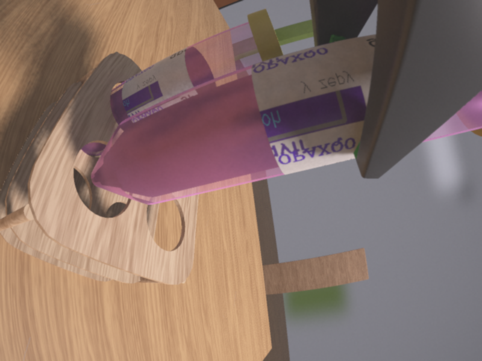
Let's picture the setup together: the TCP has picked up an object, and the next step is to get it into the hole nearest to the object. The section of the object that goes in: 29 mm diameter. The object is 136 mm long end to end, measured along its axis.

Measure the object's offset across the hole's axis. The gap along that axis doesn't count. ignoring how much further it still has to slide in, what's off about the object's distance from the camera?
it's too close

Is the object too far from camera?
No
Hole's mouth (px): x=106, y=178
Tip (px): x=98, y=177
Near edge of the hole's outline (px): x=76, y=190
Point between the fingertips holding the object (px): x=342, y=111
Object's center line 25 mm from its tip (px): x=143, y=160
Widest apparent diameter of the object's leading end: 19 px
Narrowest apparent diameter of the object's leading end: 14 px
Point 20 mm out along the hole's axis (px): x=140, y=165
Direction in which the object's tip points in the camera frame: [-0.92, 0.22, 0.32]

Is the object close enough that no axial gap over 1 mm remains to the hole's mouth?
Yes
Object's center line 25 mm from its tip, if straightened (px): x=143, y=160
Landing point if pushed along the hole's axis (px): x=98, y=177
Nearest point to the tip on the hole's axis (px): x=106, y=178
